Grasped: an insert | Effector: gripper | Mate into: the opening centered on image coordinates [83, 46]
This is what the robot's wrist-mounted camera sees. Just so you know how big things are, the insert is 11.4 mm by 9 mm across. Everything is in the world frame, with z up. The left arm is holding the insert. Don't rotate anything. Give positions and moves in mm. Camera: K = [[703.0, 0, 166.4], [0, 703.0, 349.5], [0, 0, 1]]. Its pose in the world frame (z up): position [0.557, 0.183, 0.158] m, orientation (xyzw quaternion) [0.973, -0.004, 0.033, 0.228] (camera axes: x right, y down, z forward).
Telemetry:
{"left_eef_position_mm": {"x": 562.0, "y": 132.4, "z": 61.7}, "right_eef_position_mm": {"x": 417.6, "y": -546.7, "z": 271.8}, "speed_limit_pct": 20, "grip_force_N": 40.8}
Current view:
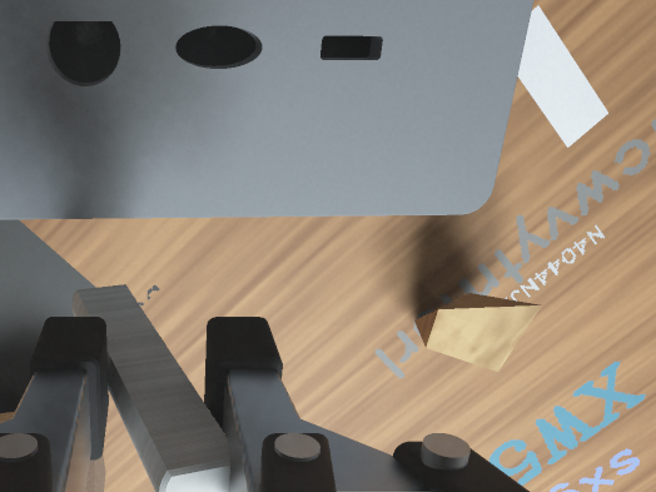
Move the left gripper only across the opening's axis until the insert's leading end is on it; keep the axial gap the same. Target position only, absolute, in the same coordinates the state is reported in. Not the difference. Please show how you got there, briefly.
Now at {"x": 562.0, "y": 132.4, "z": 61.7}
Move by {"x": -1.8, "y": 43.6, "z": 0.0}
x: 562.0 - 1.8 = 560.2
y: 132.4 + 43.6 = 176.0
z: 61.7 + 0.0 = 61.7
Answer: {"x": 560.2, "y": 176.0, "z": 61.7}
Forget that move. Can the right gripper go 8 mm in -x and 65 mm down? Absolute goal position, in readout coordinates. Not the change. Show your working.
Now at {"x": 417.6, "y": -546.7, "z": 271.8}
Move by {"x": -8.0, "y": 0.0, "z": -65.0}
x: 417.6 - 8.0 = 409.6
y: -546.7 + 0.0 = -546.7
z: 271.8 - 65.0 = 206.8
Answer: {"x": 409.6, "y": -546.7, "z": 206.8}
